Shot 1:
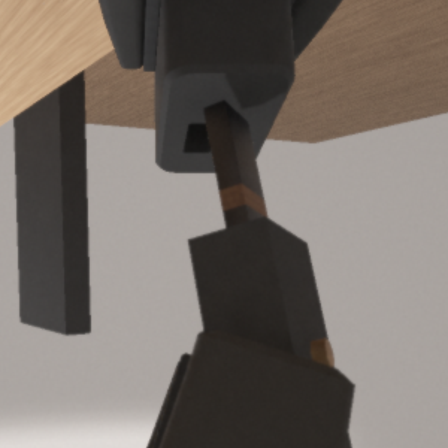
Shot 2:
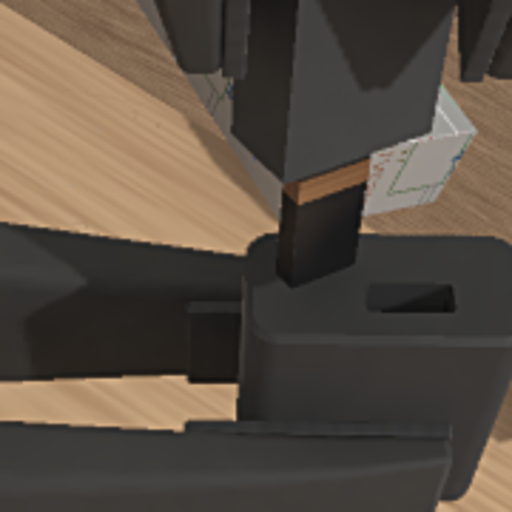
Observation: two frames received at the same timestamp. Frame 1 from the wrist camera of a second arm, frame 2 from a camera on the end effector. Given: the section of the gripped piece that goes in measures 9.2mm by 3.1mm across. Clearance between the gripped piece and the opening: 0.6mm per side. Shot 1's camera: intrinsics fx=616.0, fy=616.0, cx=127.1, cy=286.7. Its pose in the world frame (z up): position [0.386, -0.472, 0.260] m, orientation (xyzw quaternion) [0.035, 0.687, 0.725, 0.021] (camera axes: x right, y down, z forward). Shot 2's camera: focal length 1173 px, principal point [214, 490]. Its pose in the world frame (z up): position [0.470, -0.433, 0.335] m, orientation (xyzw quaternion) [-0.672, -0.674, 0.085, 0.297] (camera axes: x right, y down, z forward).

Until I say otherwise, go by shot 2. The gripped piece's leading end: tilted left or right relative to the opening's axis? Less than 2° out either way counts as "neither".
neither

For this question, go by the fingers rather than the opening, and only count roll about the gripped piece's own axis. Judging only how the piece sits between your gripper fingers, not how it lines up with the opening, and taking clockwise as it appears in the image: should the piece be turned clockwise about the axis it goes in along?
Yes

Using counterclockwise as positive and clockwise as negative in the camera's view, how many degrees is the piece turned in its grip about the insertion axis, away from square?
+31.0°

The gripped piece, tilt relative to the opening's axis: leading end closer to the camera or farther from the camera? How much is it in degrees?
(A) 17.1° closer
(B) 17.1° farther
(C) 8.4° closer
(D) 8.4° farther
C

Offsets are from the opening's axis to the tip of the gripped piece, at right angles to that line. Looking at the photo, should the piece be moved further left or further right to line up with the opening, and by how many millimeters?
Further right, 11.4 mm

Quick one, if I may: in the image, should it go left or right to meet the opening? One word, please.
right

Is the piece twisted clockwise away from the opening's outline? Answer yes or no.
No

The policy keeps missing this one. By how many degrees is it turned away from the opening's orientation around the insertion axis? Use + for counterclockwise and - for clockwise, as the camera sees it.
31.0°
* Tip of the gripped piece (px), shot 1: [226, 115]
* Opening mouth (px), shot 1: [199, 138]
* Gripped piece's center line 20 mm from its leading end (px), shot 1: [254, 254]
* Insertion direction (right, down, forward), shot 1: [0.00, -0.98, 0.22]
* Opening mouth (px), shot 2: [410, 297]
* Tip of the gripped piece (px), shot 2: [315, 269]
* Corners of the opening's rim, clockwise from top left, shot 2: [364, 282], [453, 284], [456, 313], [366, 311]
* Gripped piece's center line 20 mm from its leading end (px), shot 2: [333, 118]
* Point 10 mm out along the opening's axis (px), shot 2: [424, 237]
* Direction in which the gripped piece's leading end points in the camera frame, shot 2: [-0.03, 0.64, 0.77]
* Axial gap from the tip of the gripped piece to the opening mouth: 1.9 mm
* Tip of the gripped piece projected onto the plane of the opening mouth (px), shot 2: [313, 281]
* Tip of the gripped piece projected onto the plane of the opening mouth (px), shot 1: [225, 102]

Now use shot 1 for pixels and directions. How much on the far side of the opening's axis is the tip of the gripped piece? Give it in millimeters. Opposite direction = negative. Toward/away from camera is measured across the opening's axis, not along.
-10.7
